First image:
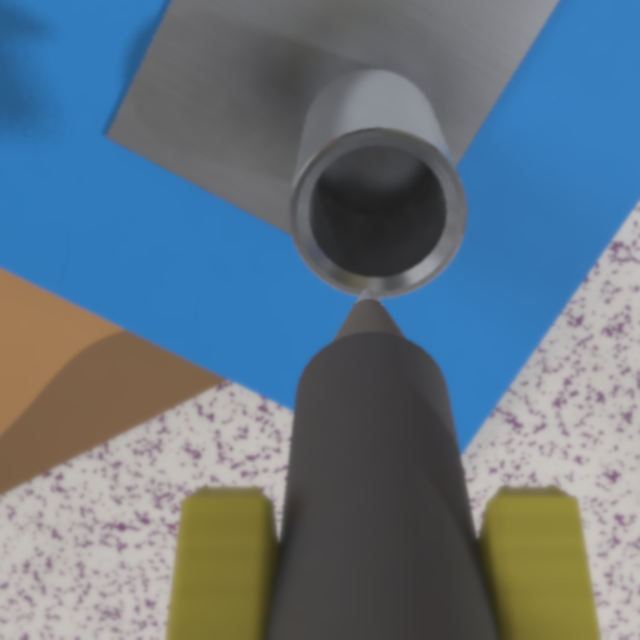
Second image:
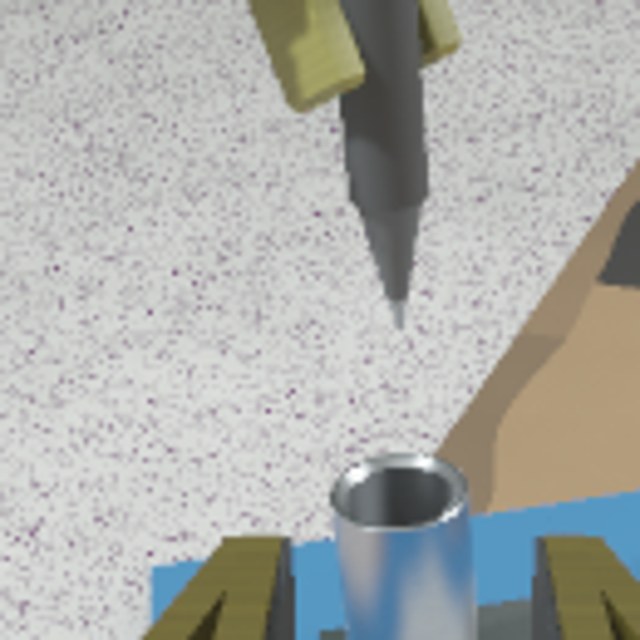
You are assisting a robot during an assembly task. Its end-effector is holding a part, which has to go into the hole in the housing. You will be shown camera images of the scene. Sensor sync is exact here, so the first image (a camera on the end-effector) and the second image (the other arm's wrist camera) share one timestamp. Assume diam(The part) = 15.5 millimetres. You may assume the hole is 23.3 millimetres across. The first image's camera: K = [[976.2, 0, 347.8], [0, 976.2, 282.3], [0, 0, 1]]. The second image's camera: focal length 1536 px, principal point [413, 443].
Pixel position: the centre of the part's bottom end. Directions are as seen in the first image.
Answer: [367, 294]
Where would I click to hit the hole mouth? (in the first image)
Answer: [378, 216]
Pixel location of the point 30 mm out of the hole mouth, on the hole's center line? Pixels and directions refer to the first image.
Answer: [384, 282]
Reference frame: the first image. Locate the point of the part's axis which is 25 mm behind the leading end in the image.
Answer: [371, 384]
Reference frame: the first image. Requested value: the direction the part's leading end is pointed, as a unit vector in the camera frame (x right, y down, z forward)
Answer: [0.00, -0.37, 0.93]
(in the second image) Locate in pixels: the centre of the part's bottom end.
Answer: [399, 328]
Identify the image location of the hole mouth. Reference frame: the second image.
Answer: [399, 489]
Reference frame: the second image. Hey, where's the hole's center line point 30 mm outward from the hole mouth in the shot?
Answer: [388, 367]
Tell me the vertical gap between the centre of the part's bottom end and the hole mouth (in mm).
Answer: 38.8 mm
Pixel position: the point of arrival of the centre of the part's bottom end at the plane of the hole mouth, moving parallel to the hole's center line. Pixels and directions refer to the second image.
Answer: [413, 488]
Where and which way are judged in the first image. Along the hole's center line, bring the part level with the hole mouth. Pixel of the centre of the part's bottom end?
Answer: [363, 206]
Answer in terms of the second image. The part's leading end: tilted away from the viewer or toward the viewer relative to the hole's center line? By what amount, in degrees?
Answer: 0 degrees
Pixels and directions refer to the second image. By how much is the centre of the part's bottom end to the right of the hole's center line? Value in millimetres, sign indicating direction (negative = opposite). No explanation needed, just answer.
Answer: 3.0
